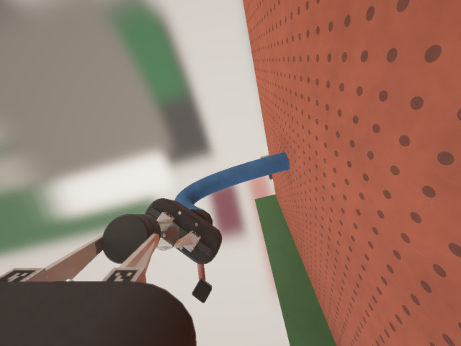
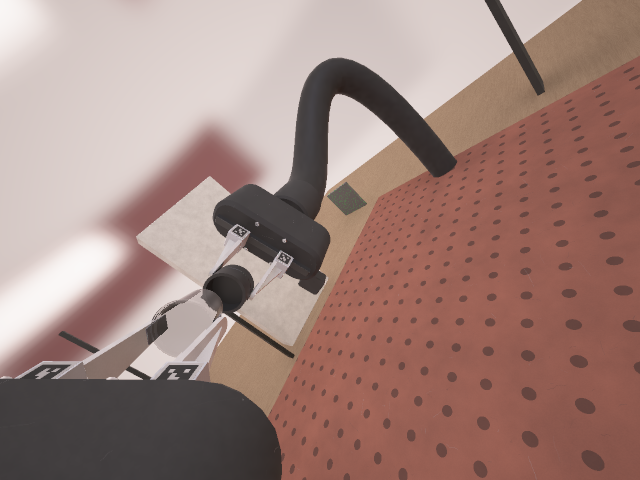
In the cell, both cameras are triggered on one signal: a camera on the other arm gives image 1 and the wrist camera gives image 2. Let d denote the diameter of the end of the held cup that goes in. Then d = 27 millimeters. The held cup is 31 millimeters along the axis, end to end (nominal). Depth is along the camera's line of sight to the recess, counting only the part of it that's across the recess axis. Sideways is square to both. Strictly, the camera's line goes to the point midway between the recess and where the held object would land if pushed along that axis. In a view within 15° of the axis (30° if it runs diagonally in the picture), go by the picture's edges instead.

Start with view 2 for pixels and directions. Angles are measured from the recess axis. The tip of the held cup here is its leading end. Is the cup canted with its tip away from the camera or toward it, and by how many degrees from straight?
Tip away from the camera, 9°
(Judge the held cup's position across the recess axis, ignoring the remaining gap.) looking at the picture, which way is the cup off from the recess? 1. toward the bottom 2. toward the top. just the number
2
